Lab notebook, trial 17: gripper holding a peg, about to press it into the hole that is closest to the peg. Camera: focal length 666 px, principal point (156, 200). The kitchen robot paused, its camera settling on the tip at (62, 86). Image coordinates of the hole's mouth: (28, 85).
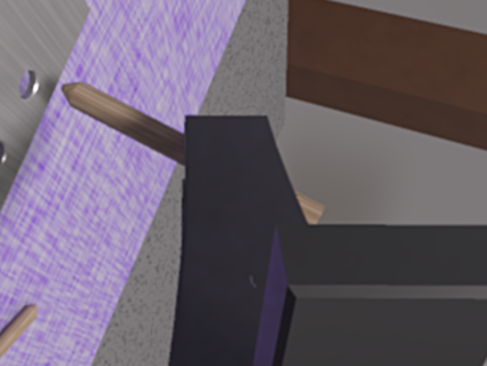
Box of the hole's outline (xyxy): [20, 70, 37, 99]
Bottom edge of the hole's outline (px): (24, 99)
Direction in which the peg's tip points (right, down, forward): [-0.87, -0.47, 0.15]
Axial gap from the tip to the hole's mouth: 6.9 mm
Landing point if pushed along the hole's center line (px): (36, 79)
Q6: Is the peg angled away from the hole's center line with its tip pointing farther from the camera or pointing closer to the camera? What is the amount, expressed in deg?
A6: 8° closer
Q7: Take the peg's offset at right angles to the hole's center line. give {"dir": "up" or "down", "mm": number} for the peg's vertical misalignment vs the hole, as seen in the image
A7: {"dir": "up", "mm": 1.8}
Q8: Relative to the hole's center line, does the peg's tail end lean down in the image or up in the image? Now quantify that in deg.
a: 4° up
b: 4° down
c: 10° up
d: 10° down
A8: d
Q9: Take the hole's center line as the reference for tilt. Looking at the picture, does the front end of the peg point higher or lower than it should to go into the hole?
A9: higher
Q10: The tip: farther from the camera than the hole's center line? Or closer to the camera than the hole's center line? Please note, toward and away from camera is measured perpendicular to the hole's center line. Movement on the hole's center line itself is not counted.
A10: Farther
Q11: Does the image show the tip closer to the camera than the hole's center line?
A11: No
